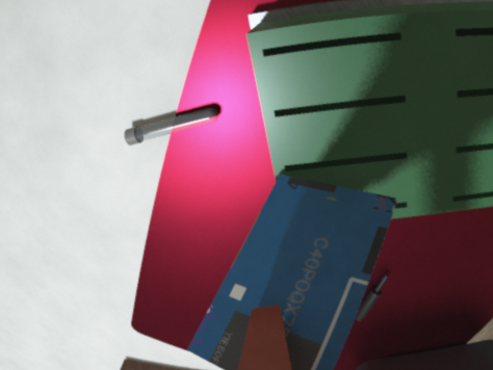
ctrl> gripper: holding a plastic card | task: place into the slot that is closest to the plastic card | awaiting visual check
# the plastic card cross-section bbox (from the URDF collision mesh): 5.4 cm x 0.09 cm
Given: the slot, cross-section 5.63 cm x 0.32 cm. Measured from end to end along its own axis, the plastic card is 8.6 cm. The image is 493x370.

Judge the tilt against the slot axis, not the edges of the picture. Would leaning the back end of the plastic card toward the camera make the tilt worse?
No

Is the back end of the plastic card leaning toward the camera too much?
No

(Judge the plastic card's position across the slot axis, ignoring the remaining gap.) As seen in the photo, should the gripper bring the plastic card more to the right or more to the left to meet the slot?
It should bring it more to the right.

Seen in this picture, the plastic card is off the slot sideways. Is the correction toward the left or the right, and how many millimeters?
Toward the right, 6 mm

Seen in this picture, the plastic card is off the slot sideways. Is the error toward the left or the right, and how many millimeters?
Toward the left, 6 mm

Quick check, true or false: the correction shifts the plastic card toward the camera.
True

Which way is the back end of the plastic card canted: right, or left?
It's canted left.

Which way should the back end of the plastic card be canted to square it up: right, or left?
It should be canted right.

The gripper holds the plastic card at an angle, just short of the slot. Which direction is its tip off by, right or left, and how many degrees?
Right, 25 degrees
